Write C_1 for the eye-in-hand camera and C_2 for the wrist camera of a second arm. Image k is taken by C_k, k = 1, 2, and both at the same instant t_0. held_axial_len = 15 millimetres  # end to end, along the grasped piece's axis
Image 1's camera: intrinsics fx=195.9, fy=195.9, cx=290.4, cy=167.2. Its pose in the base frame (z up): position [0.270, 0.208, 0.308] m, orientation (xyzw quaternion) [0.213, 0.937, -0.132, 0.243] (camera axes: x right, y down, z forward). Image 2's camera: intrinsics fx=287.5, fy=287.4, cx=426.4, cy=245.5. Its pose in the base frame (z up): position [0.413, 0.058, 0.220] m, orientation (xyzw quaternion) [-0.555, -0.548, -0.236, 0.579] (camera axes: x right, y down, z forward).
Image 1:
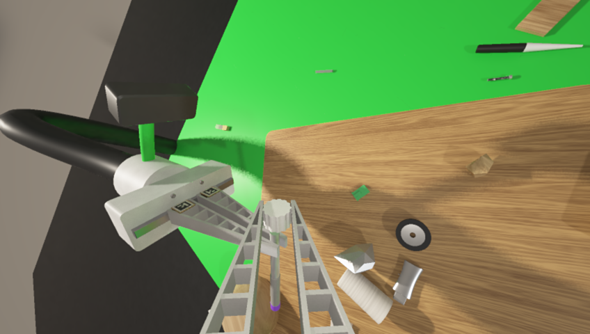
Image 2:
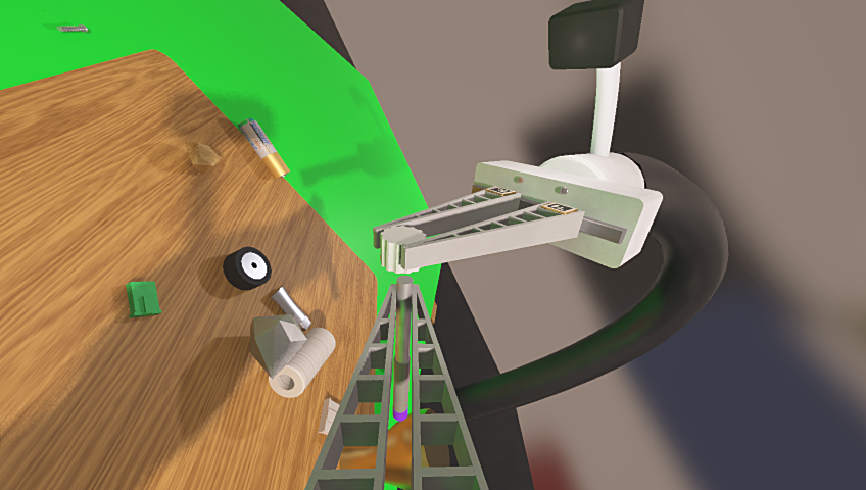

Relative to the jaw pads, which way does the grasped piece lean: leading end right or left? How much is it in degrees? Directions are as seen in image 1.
right, 2°

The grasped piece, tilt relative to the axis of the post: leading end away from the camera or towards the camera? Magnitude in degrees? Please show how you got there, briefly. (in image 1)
If it were straight, the grasped piece would be seen about 47° from end-on
It's seen about 47° from end-on
Its back end leans 47 - 47 = 0°
So: 0°

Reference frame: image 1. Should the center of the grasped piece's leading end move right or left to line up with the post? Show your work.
Leading end at [277, 222], post at [274, 231]
Gap along the axis ≈ 9.5 mm
Pushed straight on, it lands at [277, 231]
Its miss has a component of 2.9 px right
Scale that way ≈ 1.21 px/mm
Offset = 2.9 / 1.21 = 2.4 mm
So: left
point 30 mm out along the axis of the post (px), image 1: [274, 202]
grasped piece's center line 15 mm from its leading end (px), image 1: [276, 207]
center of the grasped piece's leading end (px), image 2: [402, 261]
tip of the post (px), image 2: [404, 279]
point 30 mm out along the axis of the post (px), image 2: [406, 225]
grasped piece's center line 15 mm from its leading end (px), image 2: [403, 235]
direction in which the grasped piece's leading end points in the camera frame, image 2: [-0.09, 0.89, 0.45]
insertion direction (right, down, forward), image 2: [-0.06, 0.90, 0.43]
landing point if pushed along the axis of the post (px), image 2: [401, 277]

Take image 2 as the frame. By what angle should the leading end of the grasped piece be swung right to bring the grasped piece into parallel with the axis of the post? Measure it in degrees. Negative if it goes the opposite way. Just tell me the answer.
1
